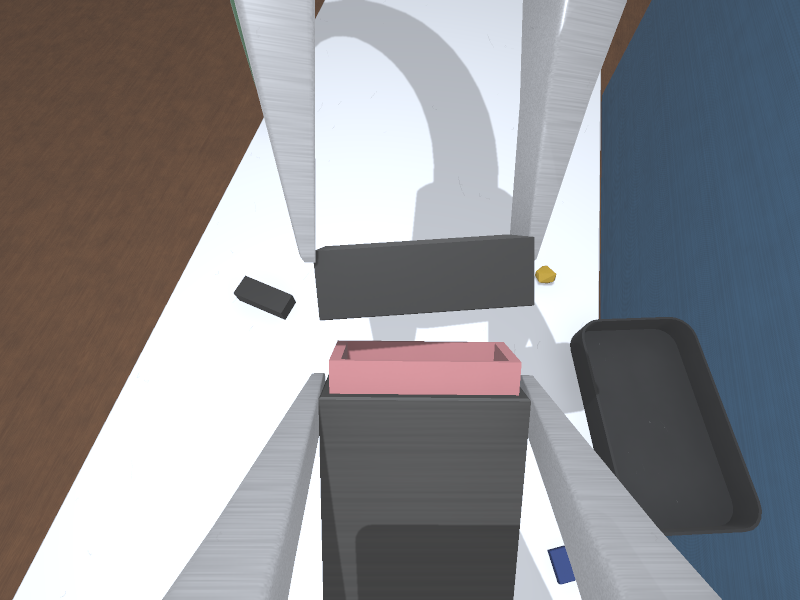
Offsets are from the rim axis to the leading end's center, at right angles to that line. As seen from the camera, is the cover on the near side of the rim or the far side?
far
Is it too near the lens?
No
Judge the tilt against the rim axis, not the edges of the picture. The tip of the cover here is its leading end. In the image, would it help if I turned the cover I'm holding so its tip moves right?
No
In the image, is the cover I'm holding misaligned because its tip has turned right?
Yes
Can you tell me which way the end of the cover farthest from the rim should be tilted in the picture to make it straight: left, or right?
Right
